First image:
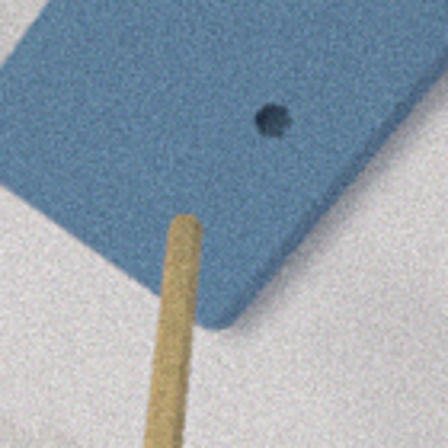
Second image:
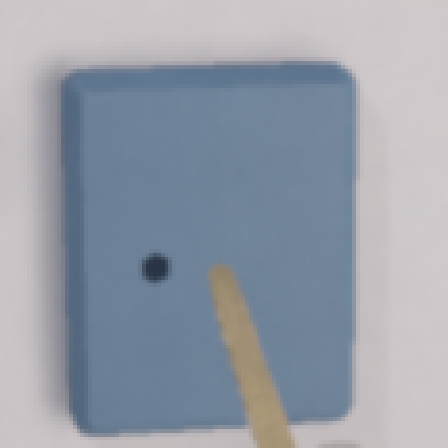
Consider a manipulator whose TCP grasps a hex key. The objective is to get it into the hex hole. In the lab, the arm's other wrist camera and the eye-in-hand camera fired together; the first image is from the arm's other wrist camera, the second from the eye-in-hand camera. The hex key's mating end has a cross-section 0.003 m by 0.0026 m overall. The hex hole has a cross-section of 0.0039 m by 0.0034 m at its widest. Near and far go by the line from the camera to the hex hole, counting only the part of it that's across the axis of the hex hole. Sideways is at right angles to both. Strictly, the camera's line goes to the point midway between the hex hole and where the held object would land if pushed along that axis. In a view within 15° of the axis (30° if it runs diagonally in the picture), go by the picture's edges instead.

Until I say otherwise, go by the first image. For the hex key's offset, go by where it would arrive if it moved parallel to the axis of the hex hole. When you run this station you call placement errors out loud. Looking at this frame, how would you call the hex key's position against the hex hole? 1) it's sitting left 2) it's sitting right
1
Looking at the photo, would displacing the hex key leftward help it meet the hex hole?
No
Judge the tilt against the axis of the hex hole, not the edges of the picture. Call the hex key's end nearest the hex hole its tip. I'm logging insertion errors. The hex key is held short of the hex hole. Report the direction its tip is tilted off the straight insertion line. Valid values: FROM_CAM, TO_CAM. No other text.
TO_CAM
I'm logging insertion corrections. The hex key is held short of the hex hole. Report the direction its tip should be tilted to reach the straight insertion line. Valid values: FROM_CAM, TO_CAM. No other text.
FROM_CAM
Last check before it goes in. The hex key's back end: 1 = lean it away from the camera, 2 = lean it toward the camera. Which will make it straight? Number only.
2
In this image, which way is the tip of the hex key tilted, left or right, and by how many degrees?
Left, 5 degrees
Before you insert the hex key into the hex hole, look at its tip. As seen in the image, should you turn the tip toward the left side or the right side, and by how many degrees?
The right side, 5 degrees
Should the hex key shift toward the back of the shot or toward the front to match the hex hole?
Toward the front
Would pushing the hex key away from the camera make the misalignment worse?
Yes
